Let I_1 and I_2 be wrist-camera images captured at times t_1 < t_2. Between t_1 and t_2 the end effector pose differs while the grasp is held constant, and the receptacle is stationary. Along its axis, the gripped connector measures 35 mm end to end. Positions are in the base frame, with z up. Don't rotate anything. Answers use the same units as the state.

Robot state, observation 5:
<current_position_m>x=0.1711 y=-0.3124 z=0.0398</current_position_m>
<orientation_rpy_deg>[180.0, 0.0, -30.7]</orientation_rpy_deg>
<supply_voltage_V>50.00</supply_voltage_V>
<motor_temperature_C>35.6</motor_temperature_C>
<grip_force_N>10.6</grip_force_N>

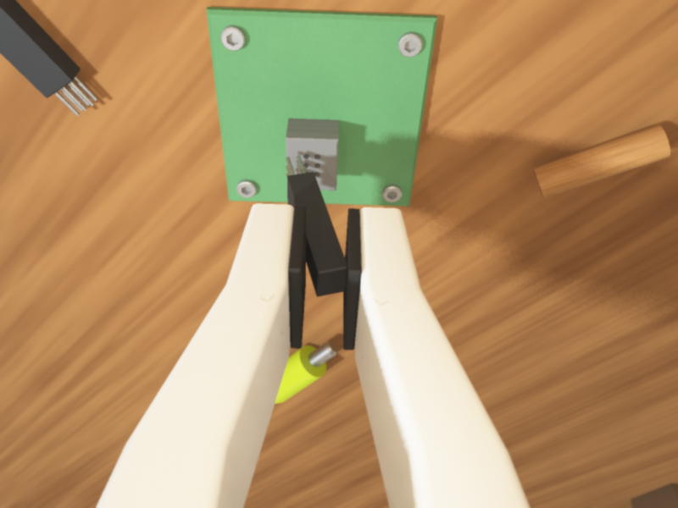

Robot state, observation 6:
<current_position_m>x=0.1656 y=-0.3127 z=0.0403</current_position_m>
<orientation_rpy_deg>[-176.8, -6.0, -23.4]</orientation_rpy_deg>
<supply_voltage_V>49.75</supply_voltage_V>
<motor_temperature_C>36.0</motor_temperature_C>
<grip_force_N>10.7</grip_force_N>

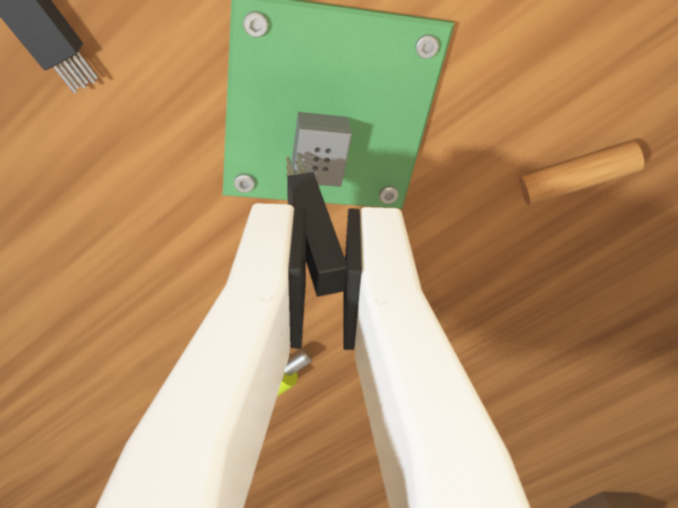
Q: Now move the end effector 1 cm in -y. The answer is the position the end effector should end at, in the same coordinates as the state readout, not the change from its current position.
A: x=0.1656 y=-0.3227 z=0.0403
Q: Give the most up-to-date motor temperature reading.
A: 36.0 C
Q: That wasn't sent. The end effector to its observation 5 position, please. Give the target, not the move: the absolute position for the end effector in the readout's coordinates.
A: x=0.1711 y=-0.3124 z=0.0398
